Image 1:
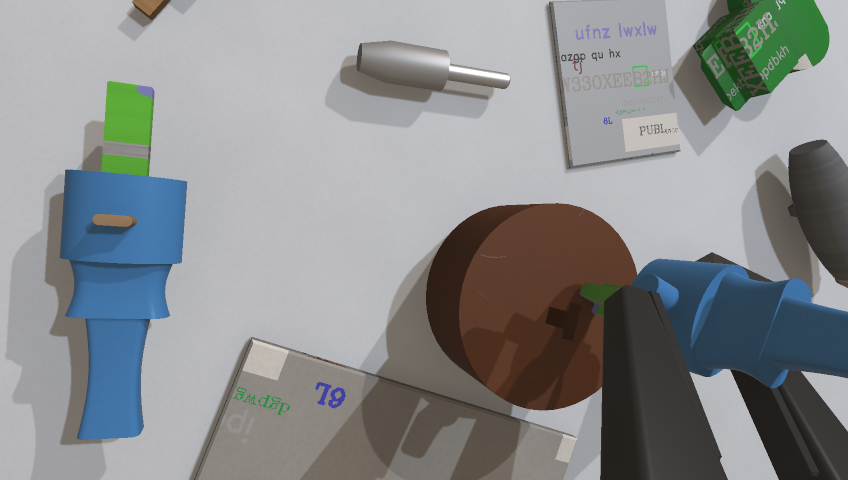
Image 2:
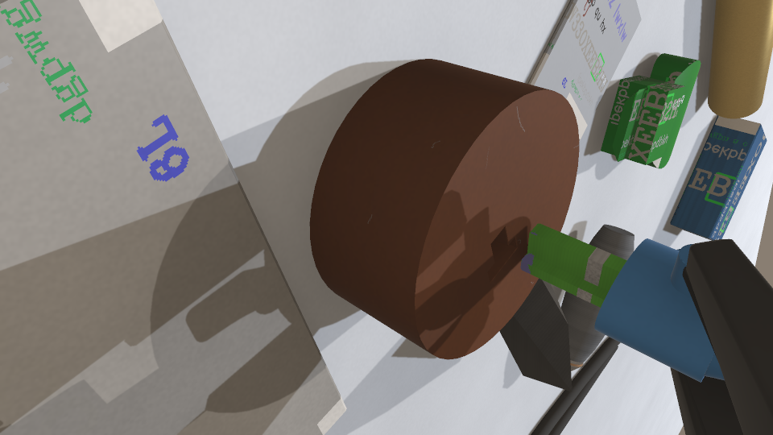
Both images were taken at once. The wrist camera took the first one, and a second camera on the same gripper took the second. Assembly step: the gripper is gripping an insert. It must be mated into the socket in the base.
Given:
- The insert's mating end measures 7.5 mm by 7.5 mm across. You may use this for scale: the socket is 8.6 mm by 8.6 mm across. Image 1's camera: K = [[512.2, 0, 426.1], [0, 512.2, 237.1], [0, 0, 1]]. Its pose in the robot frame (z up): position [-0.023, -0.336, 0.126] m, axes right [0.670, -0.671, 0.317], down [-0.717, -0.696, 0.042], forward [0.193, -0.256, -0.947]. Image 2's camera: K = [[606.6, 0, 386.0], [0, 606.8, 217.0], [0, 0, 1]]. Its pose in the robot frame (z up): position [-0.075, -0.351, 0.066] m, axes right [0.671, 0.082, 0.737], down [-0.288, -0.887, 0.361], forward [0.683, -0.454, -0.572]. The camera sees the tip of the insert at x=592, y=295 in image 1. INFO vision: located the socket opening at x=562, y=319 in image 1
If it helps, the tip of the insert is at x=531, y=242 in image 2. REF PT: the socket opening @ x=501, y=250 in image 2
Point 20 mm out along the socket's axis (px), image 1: x=620, y=339
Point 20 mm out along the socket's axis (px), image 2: x=611, y=301
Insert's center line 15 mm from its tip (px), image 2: x=611, y=277
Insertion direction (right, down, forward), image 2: [-0.74, -0.36, 0.57]
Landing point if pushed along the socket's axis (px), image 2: x=527, y=240
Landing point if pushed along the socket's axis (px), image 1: x=590, y=294
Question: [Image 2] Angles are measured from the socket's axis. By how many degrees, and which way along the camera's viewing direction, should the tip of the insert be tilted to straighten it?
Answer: 4° away from the camera
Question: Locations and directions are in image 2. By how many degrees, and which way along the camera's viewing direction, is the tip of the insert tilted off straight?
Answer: 4° toward the camera
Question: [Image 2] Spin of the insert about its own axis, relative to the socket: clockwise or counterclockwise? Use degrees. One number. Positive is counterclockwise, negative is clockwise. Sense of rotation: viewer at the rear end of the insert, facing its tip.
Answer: -12
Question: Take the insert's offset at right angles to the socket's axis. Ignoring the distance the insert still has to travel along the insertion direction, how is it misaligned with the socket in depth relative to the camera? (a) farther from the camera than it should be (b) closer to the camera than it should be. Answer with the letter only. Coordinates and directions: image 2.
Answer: a
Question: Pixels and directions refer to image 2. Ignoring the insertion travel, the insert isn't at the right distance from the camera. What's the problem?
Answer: It's too far from the camera.
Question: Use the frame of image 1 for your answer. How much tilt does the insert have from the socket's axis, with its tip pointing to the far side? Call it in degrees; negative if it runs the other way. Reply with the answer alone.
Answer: -3
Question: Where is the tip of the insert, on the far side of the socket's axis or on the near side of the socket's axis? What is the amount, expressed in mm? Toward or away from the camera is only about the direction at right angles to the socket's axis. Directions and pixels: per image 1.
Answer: 5.5 mm to the far side
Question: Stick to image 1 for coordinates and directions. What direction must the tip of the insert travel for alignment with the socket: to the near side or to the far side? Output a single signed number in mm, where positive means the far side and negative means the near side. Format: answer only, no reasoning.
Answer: -5.5
